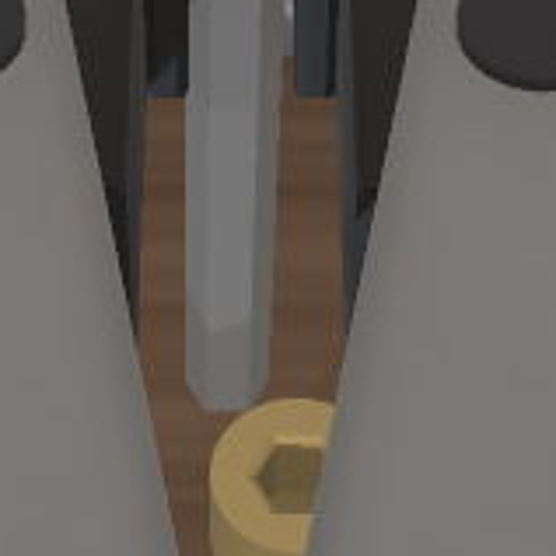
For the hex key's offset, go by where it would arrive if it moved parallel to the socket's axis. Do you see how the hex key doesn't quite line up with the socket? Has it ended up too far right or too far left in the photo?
It's ended up too far left.
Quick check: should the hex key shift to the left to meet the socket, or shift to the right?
It should shift to the right.
